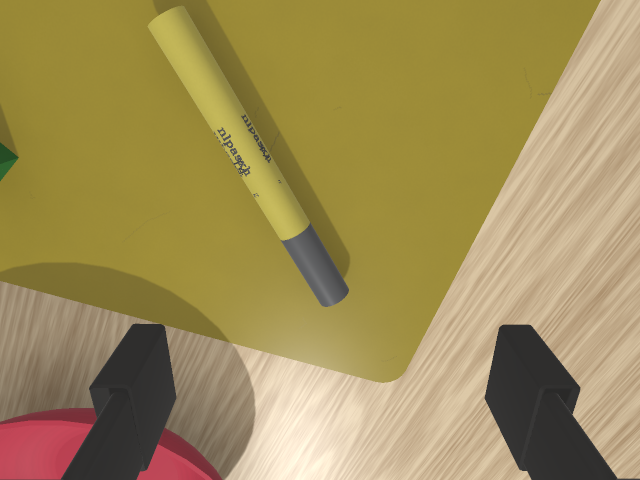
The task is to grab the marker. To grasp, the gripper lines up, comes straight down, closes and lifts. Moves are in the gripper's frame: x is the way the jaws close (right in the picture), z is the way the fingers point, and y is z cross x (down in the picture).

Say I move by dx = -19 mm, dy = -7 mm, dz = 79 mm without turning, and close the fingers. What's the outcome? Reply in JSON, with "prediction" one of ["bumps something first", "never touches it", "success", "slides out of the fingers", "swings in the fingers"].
{"prediction": "never touches it"}

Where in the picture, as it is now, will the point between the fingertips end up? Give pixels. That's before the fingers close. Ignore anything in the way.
(283, 229)

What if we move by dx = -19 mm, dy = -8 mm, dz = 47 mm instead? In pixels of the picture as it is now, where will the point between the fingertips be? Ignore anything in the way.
(275, 259)

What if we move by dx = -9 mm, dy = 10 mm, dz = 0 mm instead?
(300, 391)
